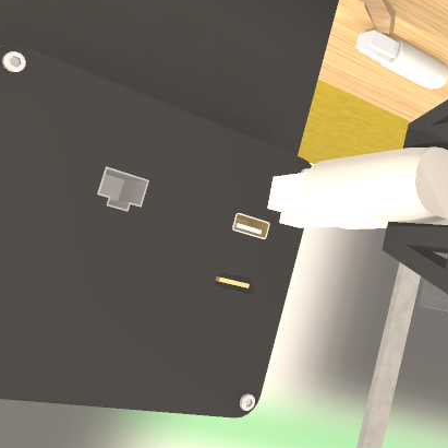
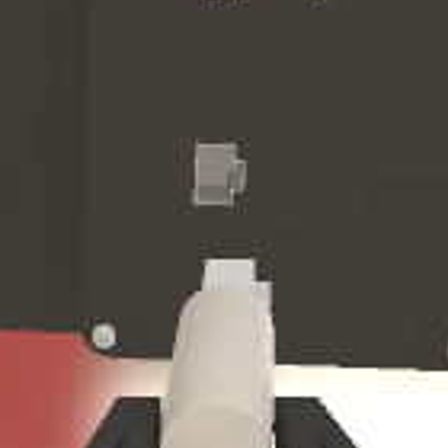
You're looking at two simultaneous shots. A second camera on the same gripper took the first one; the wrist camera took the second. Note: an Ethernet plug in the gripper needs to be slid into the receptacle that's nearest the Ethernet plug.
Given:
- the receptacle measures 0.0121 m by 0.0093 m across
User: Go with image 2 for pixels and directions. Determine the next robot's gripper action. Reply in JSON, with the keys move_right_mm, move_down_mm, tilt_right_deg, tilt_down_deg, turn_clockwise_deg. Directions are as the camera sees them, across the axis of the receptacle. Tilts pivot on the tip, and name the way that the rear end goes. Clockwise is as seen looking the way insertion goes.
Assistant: {"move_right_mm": 0.5, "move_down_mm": 1.1, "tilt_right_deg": 5, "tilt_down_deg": -4, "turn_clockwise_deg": 2}
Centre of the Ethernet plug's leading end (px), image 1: [293, 199]
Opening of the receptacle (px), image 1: [123, 187]
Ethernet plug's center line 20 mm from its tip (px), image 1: [353, 194]
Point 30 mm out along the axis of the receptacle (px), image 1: [175, 191]
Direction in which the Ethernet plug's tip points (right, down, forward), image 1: [-0.68, 0.06, 0.73]
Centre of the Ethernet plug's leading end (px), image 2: [230, 297]
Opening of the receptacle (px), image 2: [214, 174]
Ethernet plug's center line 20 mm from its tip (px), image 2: [224, 361]
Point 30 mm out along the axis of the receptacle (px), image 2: [220, 213]
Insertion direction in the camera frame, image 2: [0.00, -0.22, 0.97]
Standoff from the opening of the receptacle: 78.1 mm
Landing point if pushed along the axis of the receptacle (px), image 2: [212, 169]
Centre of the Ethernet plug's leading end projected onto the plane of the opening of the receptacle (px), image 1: [127, 186]
